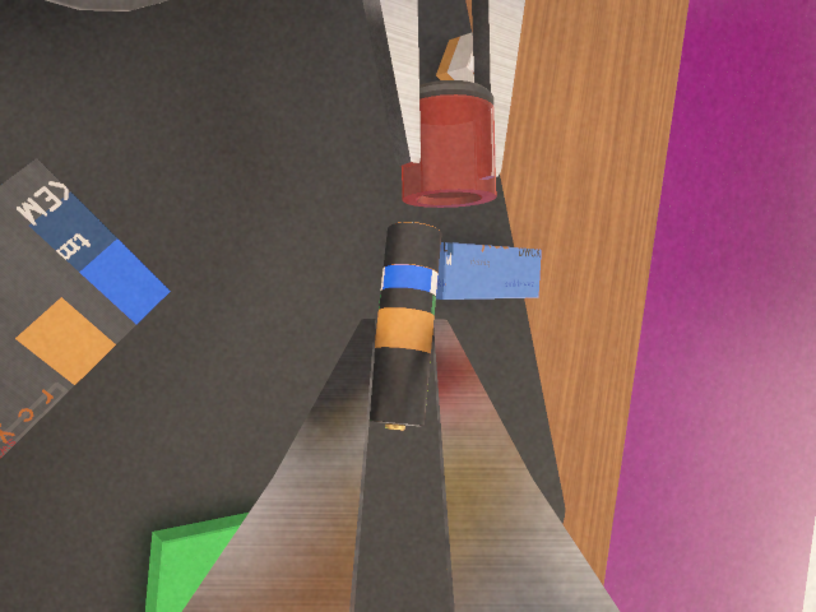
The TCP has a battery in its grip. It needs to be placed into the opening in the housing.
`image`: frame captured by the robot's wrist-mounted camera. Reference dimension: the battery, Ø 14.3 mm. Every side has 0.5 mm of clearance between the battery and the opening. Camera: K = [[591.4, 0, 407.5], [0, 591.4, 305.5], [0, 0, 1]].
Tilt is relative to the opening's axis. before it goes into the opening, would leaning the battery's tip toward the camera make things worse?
no
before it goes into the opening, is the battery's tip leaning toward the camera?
no
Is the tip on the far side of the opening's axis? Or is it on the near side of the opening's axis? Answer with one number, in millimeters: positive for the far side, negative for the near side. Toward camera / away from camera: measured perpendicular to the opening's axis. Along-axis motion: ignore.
-11.2
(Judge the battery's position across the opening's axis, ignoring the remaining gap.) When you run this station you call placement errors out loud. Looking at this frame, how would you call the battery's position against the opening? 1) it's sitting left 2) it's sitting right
1
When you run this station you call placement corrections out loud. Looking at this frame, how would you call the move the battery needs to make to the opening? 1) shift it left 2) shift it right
2
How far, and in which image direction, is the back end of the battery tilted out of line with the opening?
7° to the left
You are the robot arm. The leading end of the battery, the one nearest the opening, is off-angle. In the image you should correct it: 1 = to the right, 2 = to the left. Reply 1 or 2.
2
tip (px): (414, 230)
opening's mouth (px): (449, 199)
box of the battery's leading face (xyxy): [387, 220, 441, 239]
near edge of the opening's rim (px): (449, 193)
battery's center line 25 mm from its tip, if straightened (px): (417, 325)
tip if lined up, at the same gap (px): (450, 235)
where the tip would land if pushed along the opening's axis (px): (413, 191)
